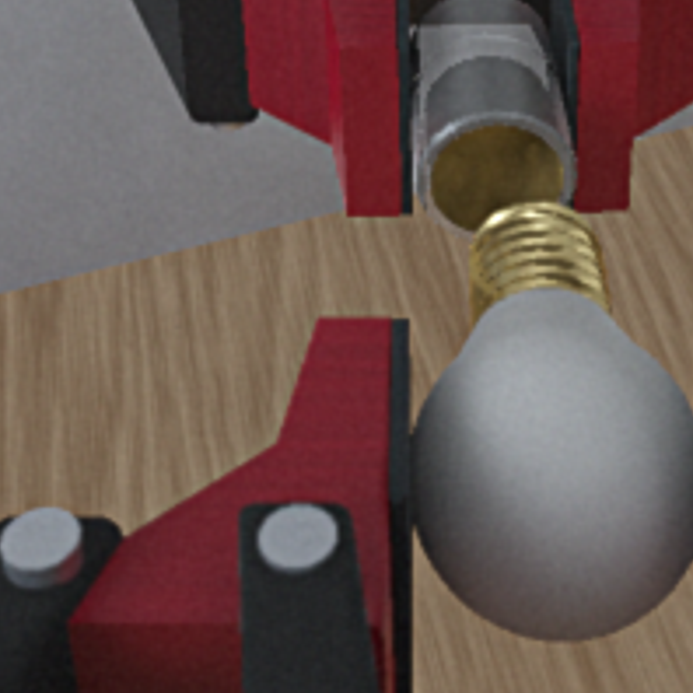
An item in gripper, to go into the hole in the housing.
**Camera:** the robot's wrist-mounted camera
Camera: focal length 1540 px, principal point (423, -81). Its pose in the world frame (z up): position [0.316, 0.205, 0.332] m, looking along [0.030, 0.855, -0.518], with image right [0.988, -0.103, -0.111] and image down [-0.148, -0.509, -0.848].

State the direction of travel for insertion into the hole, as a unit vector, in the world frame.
[0.06, 1.00, -0.08]

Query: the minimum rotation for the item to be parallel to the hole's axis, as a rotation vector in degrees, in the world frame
[1, 0, 2]

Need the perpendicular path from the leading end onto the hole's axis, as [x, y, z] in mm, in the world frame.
[-2.5, 0.2, 0.7]

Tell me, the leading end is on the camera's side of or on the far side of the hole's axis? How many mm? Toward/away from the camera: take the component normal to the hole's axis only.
far side, 1 mm

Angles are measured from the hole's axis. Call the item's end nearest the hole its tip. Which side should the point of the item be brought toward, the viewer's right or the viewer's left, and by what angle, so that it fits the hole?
The viewer's left, 2°

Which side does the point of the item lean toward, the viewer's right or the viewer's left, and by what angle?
The viewer's right, 2°

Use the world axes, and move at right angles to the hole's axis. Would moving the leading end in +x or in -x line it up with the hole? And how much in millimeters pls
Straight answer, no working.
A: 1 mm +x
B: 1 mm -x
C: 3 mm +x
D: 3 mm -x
D

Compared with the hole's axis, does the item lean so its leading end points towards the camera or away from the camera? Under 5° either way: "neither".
neither

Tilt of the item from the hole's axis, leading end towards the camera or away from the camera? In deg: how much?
away, 1°
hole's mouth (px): (496, 181)
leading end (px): (534, 253)
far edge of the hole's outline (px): (504, 234)
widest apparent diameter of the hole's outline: 135 px
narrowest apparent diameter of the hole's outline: 109 px
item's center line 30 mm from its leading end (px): (561, 522)
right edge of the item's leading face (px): (599, 245)
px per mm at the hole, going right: 10.7
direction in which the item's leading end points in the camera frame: [0.00, -0.44, 0.90]

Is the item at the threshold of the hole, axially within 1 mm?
no
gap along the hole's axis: 10 mm
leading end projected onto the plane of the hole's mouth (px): (523, 183)
